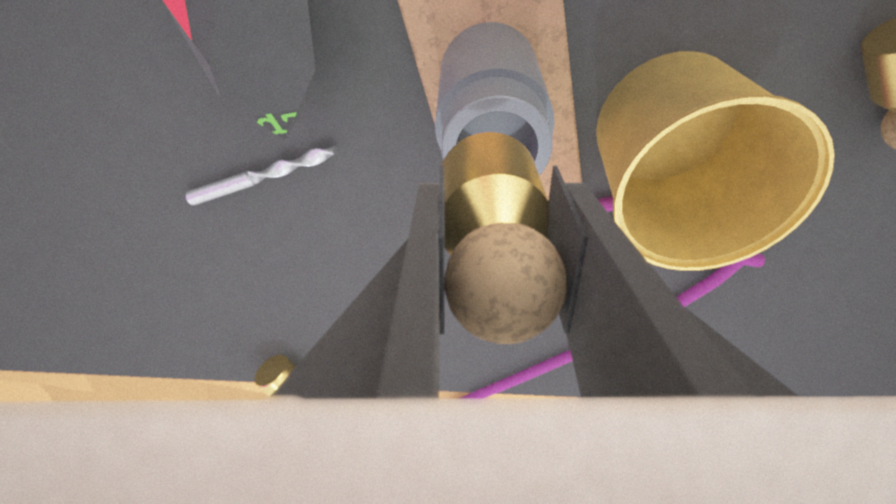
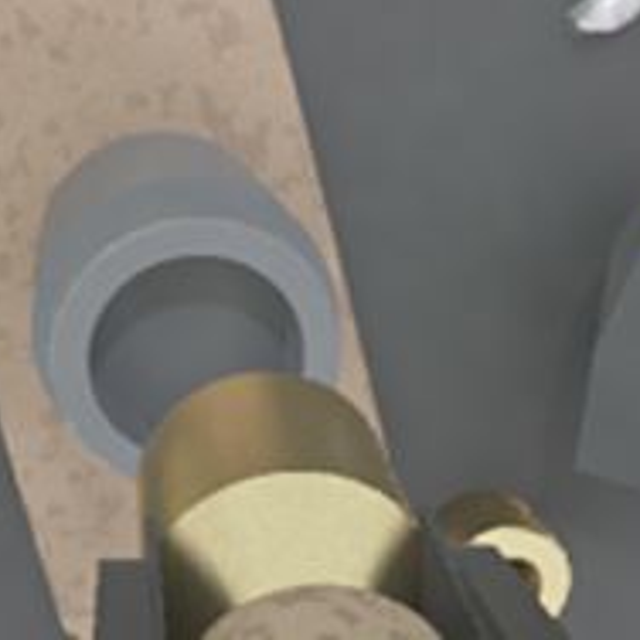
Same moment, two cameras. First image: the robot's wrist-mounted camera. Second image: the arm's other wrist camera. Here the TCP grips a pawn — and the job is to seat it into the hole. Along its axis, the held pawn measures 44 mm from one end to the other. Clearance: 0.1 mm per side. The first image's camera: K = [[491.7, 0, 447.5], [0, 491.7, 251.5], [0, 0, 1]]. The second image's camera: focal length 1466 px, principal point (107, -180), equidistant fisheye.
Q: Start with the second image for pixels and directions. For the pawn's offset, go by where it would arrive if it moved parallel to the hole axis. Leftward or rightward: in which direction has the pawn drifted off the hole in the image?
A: Rightward
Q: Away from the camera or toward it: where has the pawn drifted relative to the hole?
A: Away from it
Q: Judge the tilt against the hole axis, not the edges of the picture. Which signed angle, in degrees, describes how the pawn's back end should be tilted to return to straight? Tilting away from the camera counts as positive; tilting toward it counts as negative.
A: -4°
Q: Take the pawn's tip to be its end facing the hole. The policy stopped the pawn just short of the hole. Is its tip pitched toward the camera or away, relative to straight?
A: Its tip is pitched toward the camera.
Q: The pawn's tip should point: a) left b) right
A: a
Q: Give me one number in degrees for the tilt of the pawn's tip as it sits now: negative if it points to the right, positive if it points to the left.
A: -3°
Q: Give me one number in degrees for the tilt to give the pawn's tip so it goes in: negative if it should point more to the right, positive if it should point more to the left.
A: +3°
